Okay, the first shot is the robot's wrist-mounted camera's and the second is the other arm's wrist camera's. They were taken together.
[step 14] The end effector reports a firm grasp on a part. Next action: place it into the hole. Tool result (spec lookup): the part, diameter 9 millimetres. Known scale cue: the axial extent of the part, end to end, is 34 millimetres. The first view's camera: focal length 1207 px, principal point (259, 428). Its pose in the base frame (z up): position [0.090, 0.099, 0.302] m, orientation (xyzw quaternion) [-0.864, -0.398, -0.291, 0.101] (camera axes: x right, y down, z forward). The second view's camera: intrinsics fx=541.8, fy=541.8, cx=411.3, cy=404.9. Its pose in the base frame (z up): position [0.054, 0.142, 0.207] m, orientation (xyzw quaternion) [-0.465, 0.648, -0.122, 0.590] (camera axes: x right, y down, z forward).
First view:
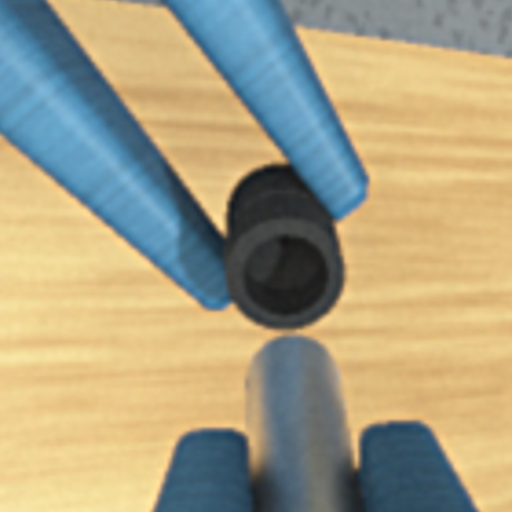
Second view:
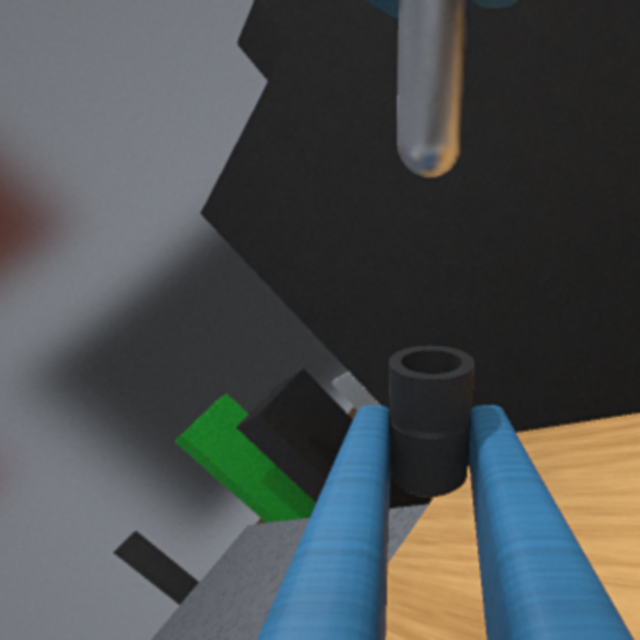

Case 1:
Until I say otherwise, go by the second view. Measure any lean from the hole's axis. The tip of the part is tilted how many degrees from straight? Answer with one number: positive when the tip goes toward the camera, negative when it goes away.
+3°
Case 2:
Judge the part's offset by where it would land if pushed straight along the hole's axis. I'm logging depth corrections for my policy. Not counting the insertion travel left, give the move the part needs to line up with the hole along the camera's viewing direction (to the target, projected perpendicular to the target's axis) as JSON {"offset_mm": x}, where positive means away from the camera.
{"offset_mm": 2.7}
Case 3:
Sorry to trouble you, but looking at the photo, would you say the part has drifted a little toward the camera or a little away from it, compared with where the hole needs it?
toward
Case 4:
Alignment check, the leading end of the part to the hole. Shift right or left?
right
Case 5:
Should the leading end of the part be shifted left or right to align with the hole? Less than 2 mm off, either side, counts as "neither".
neither
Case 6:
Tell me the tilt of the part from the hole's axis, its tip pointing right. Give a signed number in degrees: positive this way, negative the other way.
-1
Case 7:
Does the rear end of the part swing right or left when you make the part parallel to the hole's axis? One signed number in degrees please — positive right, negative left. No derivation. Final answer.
-1
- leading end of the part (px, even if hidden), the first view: (290, 359)
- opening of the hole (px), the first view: (285, 276)
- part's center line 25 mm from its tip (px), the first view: (307, 506)
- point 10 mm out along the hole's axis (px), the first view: (289, 308)
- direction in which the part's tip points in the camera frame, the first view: [-0.03, -0.52, 0.85]
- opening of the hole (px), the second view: (431, 361)
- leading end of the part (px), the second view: (428, 176)
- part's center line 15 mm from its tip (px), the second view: (433, 50)
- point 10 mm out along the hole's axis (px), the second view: (432, 304)
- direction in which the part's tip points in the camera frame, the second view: [-0.03, 0.91, 0.42]
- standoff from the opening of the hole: 29.1 mm
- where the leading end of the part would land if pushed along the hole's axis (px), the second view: (425, 367)
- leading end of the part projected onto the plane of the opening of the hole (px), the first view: (279, 254)
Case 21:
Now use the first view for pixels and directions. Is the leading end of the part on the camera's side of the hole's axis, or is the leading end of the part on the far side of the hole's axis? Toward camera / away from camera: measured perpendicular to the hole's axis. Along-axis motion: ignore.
camera's side
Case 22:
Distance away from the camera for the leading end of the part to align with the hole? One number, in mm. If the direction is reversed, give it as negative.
+2.8
